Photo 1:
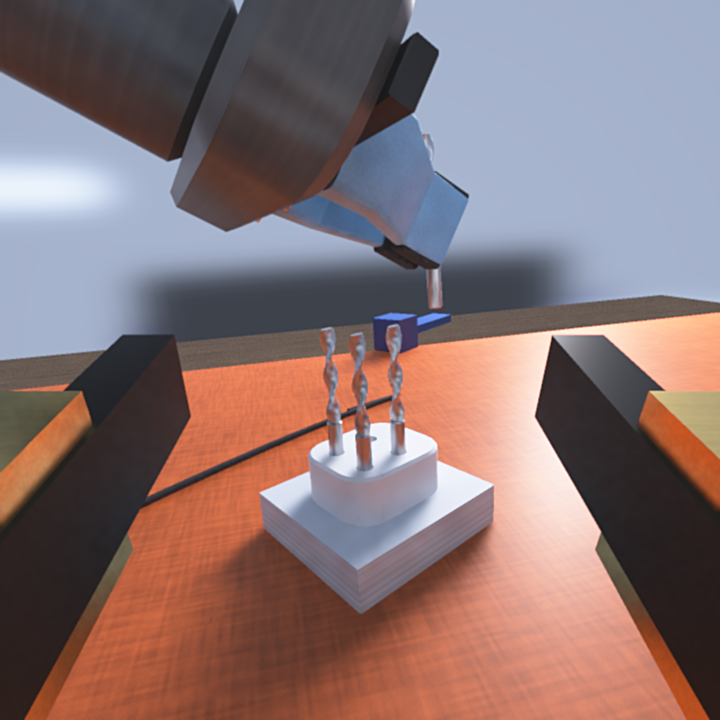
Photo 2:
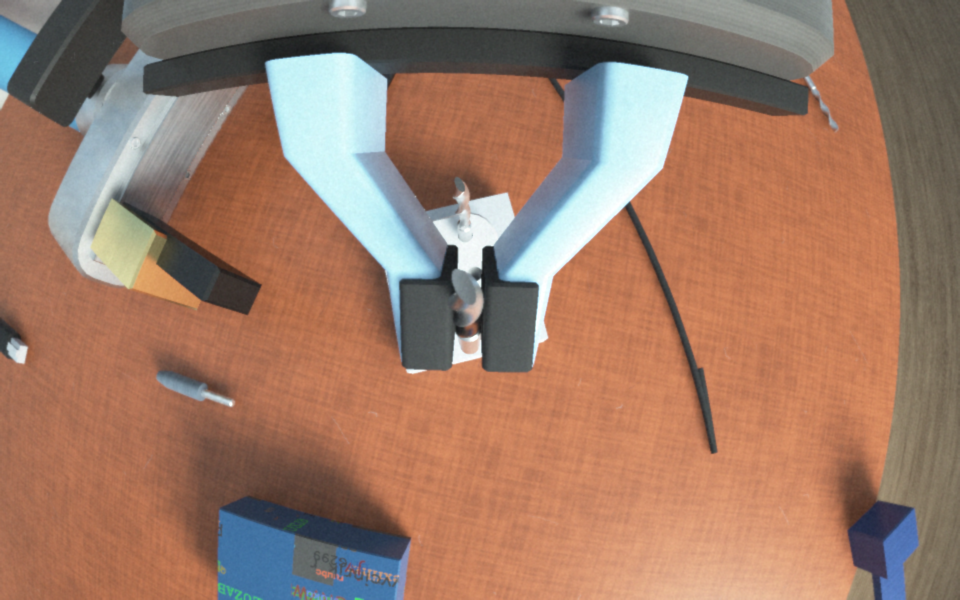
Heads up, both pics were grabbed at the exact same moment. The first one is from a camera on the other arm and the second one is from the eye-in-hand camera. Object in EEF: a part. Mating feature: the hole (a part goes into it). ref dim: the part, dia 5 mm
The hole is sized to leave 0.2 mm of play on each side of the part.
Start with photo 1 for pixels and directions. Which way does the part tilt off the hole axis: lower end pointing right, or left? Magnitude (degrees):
right, 2 deg
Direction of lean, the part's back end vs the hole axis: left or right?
left
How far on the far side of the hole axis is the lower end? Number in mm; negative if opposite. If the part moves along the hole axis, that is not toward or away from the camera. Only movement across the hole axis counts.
14
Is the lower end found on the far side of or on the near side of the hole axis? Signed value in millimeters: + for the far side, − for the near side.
14
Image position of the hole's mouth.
[369, 439]
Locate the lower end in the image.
[435, 307]
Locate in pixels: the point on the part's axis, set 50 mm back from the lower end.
[427, 157]
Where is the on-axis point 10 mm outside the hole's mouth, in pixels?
[368, 412]
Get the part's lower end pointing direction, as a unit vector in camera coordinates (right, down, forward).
[0.10, 0.96, 0.26]
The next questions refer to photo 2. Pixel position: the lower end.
[469, 344]
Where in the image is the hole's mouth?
[474, 273]
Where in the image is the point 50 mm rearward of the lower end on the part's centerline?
[465, 299]
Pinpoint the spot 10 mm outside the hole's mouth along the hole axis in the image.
[474, 266]
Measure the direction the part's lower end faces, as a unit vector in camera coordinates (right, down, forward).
[-0.01, 0.22, 0.98]
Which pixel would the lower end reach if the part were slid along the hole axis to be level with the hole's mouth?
[473, 356]
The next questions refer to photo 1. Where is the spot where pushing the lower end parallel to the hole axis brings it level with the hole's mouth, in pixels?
[437, 421]
